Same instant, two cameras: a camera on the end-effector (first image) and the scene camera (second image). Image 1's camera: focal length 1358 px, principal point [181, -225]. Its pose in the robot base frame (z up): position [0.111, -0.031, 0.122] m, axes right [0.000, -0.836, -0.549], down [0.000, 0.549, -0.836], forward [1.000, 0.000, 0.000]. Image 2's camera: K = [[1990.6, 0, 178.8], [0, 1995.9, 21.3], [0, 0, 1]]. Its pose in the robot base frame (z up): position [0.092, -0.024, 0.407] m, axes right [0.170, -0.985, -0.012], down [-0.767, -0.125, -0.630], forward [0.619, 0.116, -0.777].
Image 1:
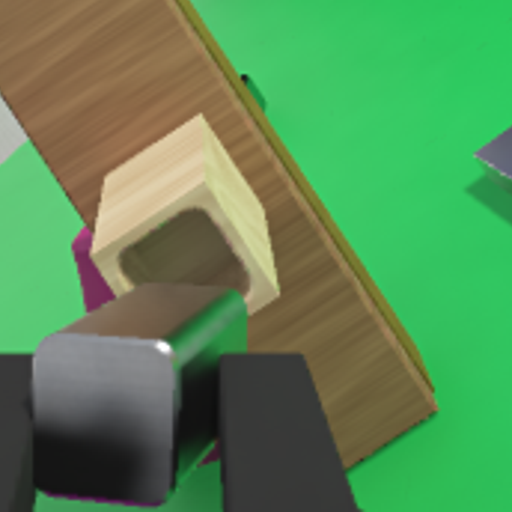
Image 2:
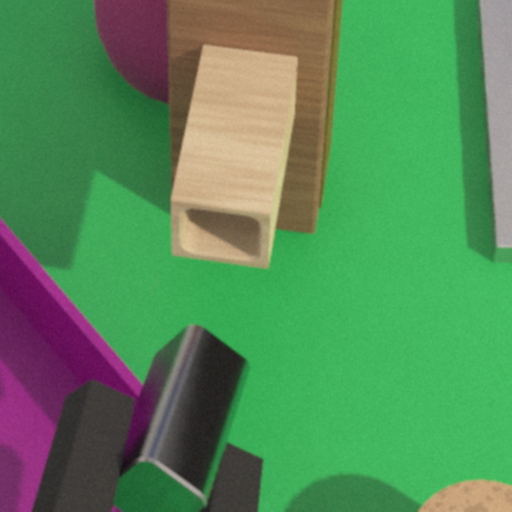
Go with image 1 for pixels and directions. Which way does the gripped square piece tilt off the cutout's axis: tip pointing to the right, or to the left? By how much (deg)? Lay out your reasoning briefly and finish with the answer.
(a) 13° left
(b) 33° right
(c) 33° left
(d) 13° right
Tip at [187, 349]
30 mm back along its center line: [122, 403]
If it were straight, that would be at [188, 469]
The difference has a component of 65.8 px to the left
At about 9.46 px/mm, that's 65.8 / 9.46 = 7.0 mm
Its back end leans asin(7.0 / 30) = 13° that way, so its tip points to the right
=> d

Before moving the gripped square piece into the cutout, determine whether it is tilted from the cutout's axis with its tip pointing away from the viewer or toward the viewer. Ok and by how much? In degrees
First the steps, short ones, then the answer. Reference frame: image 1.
Tip at [187, 349]
30 mm back along its center line: [122, 403]
If it were straight, that would be at [188, 469]
The difference has a component of 60.1 px toward the viewer
At about 9.46 px/mm, that's 60.1 / 9.46 = 6.4 mm
Its back end leans asin(6.4 / 30) = 12° that way, so its tip points away from the viewer
=> away, 12°

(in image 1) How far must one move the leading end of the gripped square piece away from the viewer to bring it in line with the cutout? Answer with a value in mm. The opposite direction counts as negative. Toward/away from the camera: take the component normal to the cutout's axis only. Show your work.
Image 1: tip at [187, 349], cutout at [184, 276]
Image 2: tip at [202, 361], cutout at [220, 235]
Let g be the gap along the axis, d the offset away from image 1's camera, and s the offset to the right in image 1
s ≈ 0.3 mm
In image 1 it looks 8.7 mm out along the axis: 0.35 g + 0.94 d = 8.7
In image 2 it looks 24.9 mm out along the axis: 0.84 g + 0.48 d + 0.25 s = 24.9
Solving: g = 30.8 mm, d = -2.2 mm
=> 2.2

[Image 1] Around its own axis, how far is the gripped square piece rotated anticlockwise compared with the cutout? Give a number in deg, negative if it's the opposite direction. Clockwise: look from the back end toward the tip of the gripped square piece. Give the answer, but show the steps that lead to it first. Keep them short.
Across its tip, its midline runs from [185, 411] to [188, 288]
Matched to the cutout, that would run from [217, 403] to [158, 296]
So it's rolled about 33° clockwise
=> -33
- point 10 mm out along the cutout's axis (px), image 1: [185, 302]
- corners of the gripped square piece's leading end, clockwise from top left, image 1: [133, 284], [244, 292], [242, 415], [130, 406]
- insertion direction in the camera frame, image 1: [0.00, 0.00, 1.00]
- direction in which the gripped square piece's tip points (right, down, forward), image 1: [0.23, 0.21, 0.95]
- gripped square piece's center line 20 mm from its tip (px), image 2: [177, 432]
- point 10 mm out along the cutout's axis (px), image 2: [212, 276]
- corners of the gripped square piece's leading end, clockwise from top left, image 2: [152, 358], [194, 320], [253, 364], [209, 401]
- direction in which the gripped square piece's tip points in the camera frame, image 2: [0.24, -0.53, 0.81]
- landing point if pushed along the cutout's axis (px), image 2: [226, 232]
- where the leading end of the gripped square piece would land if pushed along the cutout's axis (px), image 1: [186, 263]

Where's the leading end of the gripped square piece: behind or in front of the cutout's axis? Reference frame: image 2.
in front

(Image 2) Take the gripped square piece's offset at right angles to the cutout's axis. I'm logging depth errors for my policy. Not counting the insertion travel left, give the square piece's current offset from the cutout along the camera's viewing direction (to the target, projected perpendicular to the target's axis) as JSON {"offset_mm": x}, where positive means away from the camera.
{"offset_mm": -1.6}
